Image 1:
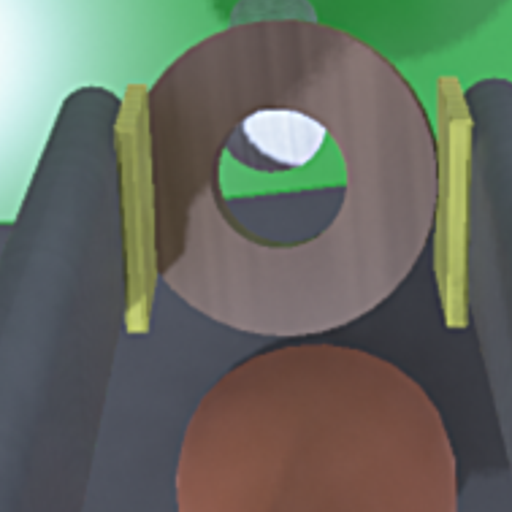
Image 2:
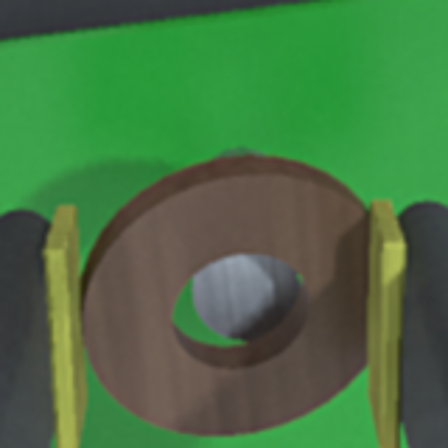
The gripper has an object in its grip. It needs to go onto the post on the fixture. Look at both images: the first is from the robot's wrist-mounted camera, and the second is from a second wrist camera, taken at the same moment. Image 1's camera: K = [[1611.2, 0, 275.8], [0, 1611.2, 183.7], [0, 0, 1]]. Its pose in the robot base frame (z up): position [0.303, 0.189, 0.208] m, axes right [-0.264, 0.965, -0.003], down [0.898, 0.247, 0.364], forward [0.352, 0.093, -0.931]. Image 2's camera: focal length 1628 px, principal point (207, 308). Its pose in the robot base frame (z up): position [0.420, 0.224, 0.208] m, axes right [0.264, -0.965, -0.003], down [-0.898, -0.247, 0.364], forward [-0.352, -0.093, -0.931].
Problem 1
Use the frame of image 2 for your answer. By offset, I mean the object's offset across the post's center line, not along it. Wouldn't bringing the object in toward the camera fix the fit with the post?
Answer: No
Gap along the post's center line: 0.8 cm
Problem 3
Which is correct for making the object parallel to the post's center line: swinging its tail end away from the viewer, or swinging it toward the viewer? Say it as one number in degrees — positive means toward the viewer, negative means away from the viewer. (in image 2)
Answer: 15
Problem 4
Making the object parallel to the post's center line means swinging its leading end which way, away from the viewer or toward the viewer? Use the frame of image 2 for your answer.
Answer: Away
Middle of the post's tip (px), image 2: (246, 291)
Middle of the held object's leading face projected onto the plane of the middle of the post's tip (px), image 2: (232, 264)
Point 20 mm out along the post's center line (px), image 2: (250, 363)
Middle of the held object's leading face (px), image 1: (285, 175)
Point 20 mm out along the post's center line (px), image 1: (270, 189)
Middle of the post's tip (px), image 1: (271, 122)
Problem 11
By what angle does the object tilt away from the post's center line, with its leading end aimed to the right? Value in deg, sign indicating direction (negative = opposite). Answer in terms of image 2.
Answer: -10
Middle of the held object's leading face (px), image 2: (233, 290)
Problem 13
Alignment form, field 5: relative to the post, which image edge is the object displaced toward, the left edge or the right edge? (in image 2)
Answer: Left edge
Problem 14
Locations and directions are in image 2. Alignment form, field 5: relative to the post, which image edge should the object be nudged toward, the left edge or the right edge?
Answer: Right edge
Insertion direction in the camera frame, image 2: [0.00, -0.36, 0.93]
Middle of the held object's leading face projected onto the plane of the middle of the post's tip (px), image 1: (285, 149)
